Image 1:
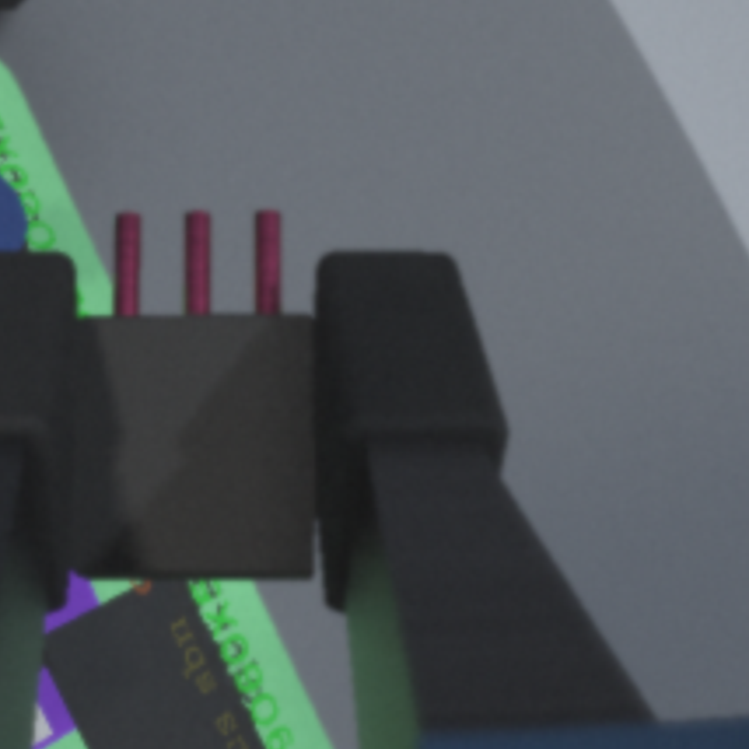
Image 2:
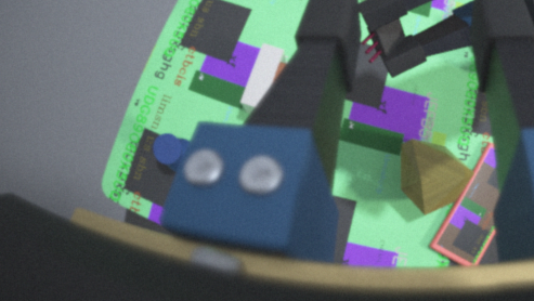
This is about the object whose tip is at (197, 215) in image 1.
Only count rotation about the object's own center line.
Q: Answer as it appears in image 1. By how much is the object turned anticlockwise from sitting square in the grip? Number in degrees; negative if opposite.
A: +4
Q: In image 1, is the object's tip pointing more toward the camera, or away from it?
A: away
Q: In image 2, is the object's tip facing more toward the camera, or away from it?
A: toward
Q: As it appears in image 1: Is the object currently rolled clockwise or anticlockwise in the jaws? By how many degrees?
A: 4° anticlockwise
